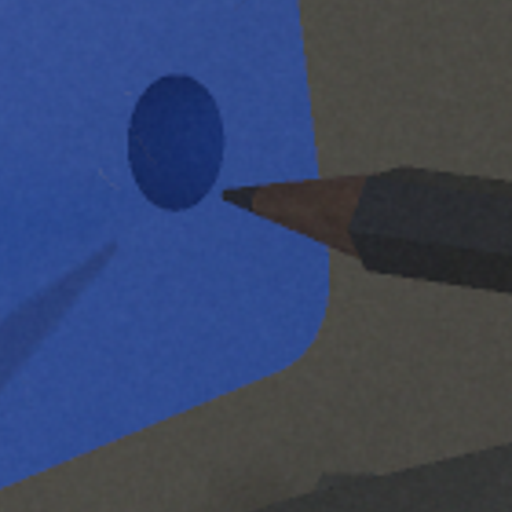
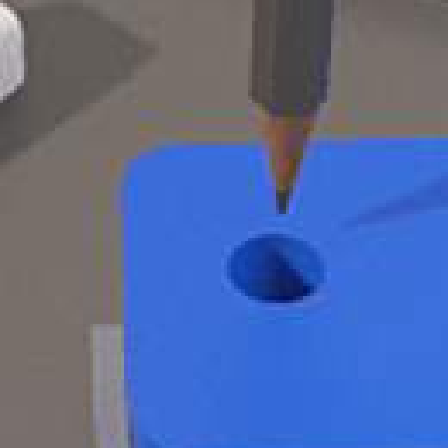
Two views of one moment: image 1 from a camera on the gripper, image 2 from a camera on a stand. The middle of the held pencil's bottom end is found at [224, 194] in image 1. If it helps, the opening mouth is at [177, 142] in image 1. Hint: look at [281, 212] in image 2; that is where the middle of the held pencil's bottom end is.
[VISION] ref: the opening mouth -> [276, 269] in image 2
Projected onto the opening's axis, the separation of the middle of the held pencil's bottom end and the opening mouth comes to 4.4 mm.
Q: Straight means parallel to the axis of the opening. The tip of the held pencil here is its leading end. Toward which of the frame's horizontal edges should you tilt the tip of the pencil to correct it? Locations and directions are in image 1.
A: Toward the bottom edge
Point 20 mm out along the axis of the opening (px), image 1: [401, 131]
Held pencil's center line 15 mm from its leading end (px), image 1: [390, 219]
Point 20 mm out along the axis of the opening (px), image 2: [280, 128]
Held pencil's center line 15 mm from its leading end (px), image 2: [288, 92]
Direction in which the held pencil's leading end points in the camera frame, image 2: [-0.17, 0.75, 0.64]
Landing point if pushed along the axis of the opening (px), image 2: [280, 242]
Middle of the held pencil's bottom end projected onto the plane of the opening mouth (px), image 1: [176, 196]
